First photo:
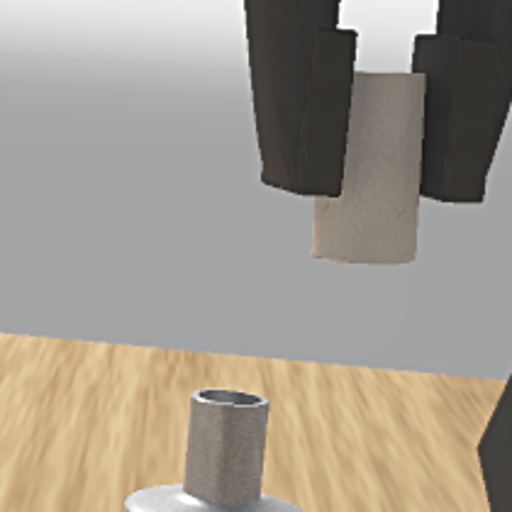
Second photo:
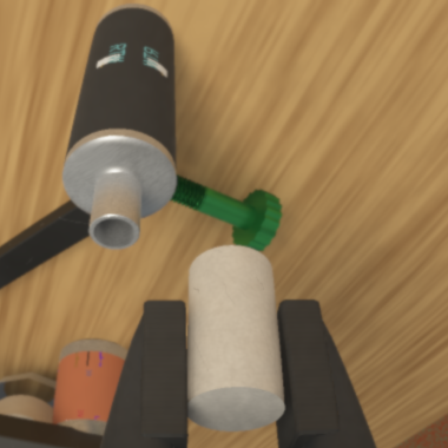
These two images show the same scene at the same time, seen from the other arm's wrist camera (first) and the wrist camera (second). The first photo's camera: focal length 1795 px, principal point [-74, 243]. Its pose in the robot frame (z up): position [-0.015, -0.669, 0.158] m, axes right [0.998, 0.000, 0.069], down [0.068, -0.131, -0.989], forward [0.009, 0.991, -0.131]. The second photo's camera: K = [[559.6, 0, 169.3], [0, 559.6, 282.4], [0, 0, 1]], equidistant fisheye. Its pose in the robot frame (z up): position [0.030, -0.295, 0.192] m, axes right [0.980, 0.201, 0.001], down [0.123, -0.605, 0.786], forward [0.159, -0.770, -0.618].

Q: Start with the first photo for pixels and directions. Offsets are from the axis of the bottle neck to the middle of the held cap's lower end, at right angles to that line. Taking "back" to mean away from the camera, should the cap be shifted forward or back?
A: forward
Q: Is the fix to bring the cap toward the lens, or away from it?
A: Toward the lens, 20.5 mm.
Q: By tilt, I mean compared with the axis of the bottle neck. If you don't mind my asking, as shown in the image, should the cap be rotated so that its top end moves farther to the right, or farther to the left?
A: Its top end should move 2.8° farther to the right.
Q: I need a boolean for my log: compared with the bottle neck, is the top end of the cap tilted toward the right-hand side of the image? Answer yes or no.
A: no
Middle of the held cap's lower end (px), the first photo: [363, 258]
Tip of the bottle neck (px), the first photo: [230, 397]
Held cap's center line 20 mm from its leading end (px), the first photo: [369, 136]
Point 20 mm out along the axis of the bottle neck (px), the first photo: [241, 271]
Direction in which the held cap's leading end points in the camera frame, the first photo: [-0.02, 0.99, 0.11]
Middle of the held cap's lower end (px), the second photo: [230, 273]
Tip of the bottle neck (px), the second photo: [114, 233]
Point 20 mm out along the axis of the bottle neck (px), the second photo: [108, 300]
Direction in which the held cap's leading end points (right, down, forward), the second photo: [0.04, -0.77, 0.64]
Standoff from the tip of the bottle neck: 21.4 mm
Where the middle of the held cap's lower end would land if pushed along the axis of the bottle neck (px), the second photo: [223, 199]
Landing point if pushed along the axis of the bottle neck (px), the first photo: [350, 385]
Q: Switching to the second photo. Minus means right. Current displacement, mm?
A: -25.3 mm
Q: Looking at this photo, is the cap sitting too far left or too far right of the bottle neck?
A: It's sitting too far right.
